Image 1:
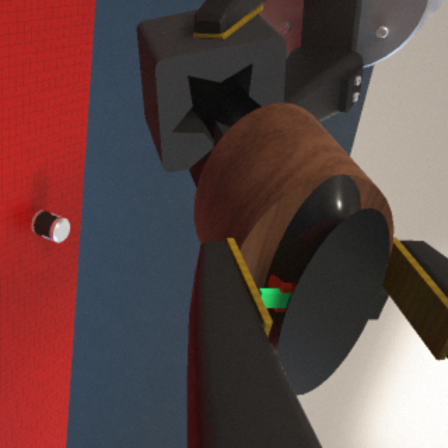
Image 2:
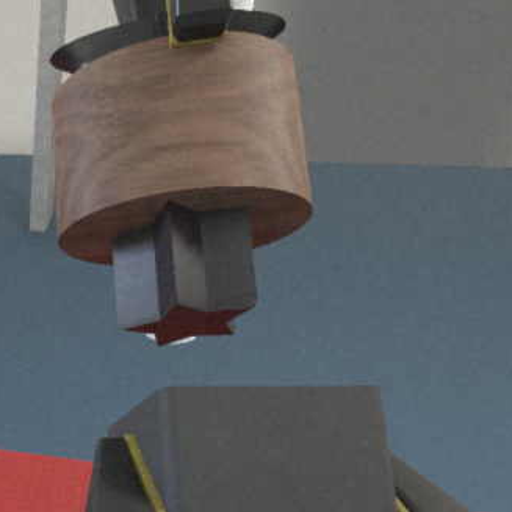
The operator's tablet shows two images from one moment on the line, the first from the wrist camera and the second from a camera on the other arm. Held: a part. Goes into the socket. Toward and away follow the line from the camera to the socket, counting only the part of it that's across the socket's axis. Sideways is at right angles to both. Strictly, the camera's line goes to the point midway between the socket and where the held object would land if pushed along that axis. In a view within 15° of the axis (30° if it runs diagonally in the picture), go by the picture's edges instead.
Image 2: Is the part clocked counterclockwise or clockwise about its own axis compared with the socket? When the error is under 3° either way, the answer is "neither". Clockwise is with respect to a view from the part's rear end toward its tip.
Clockwise
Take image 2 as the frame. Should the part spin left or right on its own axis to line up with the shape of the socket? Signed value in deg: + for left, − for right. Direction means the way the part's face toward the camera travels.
-11
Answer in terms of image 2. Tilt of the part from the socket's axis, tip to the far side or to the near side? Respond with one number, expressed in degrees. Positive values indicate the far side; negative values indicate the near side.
0
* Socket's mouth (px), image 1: (220, 109)
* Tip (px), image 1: (236, 154)
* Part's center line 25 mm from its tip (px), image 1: (259, 194)
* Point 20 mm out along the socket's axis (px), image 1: (236, 134)
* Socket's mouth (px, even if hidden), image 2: (226, 411)
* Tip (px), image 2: (188, 325)
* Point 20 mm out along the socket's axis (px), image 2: (218, 328)
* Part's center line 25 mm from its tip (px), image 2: (179, 227)
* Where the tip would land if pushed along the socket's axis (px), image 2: (195, 412)
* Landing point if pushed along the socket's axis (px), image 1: (219, 127)
